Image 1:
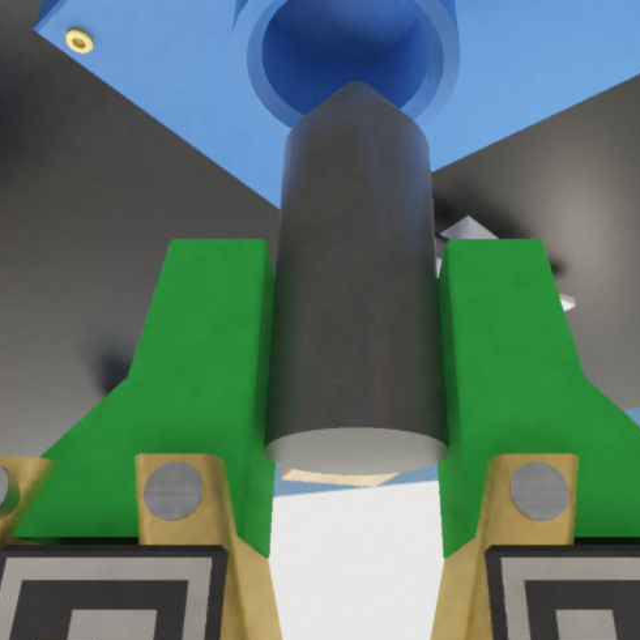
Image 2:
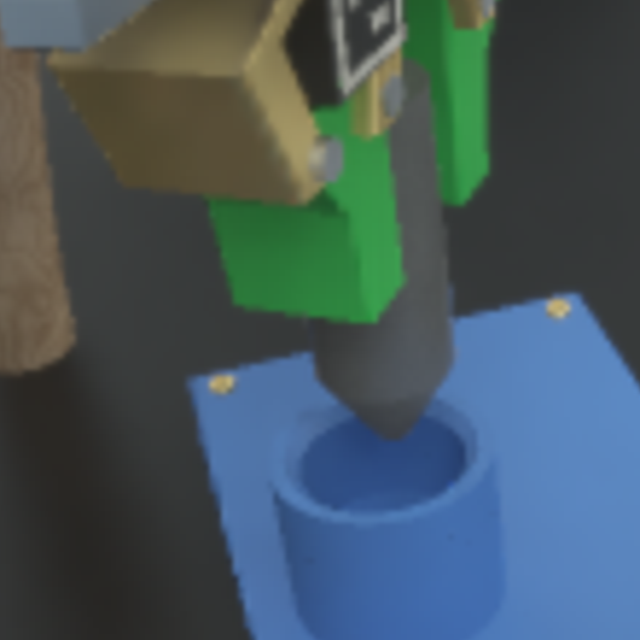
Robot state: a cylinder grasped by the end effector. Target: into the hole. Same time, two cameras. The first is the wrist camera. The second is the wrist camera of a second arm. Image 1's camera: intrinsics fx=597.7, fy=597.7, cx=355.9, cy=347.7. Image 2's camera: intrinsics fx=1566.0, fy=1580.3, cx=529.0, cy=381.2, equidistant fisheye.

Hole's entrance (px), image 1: x=345, y=71
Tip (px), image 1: x=356, y=94
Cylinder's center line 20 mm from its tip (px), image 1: x=356, y=216
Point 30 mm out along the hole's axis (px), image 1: x=343, y=261
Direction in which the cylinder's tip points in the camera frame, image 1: [0.00, -0.91, 0.42]
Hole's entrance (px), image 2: x=380, y=450
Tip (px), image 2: x=393, y=430
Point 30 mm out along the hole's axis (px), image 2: x=353, y=252
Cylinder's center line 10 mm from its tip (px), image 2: x=385, y=367
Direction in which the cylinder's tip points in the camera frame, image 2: [0.06, 0.82, 0.57]
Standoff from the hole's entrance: 2.5 mm
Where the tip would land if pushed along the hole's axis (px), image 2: x=395, y=445
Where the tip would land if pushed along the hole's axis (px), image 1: x=356, y=81
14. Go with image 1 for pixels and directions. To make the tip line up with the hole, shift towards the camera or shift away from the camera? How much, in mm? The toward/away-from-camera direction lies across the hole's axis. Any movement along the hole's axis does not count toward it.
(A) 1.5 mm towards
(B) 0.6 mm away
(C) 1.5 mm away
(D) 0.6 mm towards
A
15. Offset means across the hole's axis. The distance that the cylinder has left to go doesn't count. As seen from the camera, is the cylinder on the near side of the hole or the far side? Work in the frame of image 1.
far
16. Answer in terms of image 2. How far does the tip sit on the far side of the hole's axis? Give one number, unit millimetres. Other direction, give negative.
0.6
